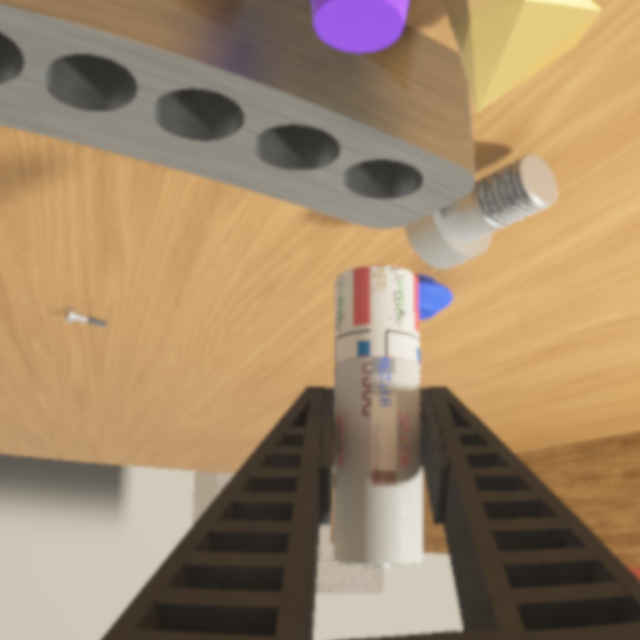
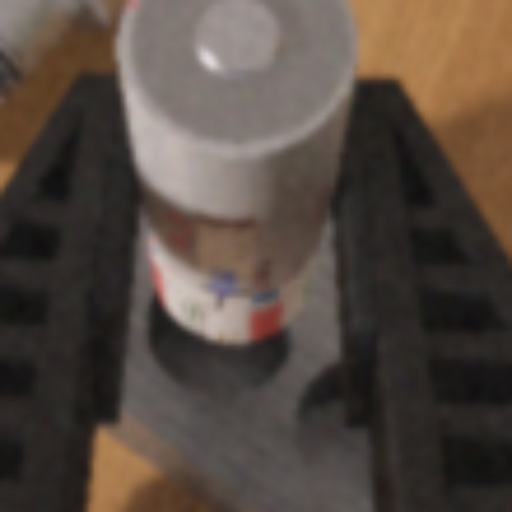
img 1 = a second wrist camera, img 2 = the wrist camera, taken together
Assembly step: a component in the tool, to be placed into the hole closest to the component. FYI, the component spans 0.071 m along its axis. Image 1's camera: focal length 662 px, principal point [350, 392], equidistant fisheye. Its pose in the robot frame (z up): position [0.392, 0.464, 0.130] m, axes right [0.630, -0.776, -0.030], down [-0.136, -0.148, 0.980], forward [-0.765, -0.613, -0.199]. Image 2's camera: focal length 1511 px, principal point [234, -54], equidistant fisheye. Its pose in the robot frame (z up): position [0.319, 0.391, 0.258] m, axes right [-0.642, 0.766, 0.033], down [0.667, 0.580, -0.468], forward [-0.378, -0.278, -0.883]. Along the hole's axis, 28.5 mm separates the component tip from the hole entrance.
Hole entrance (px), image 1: [382, 180]
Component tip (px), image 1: [376, 280]
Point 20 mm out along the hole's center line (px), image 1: [381, 247]
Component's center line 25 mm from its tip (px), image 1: [377, 375]
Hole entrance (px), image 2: [220, 325]
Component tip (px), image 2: [235, 264]
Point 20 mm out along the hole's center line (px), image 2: [224, 290]
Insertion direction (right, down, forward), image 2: [-0.03, 0.47, 0.88]
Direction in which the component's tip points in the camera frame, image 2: [0.00, 0.47, 0.88]
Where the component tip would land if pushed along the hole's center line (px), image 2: [228, 316]
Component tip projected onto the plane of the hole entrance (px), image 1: [378, 182]

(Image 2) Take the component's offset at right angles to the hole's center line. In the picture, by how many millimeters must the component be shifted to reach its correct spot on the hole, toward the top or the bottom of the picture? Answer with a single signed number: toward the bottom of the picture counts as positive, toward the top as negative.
+1 mm

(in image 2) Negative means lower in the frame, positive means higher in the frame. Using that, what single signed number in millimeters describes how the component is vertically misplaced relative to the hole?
+1 mm

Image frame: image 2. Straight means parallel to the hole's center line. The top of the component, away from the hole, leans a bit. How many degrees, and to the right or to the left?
1.7° to the left

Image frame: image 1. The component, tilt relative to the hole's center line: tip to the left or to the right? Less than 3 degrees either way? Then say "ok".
ok

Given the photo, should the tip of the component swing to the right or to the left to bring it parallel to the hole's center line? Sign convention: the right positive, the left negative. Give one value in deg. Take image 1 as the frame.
1.7
